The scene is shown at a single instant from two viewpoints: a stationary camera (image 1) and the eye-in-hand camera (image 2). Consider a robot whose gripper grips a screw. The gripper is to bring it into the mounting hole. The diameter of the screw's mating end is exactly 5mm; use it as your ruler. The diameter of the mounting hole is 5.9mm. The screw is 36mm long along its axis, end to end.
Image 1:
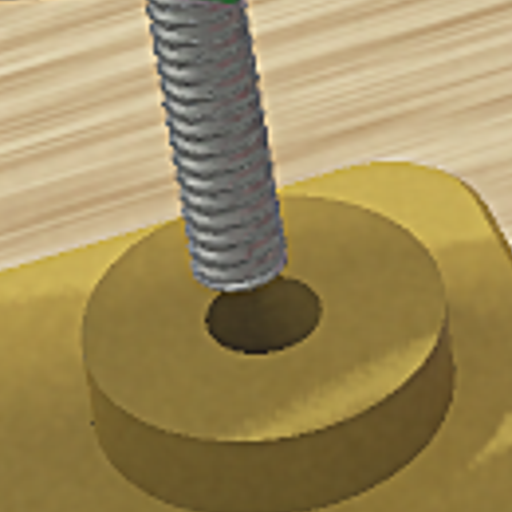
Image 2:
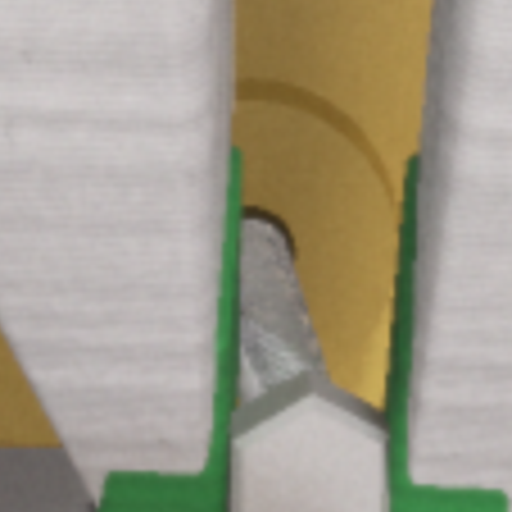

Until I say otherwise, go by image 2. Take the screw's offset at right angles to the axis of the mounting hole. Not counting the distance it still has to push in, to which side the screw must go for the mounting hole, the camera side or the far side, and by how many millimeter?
To the far side, 0.8 mm.
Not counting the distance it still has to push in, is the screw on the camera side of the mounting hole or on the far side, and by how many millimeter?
On the camera side, 0.8 mm.
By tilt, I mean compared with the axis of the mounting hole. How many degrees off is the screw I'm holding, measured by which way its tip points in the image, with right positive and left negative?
-7°
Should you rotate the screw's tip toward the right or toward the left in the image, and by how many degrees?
Toward the right, 7°
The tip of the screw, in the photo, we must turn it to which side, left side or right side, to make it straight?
right
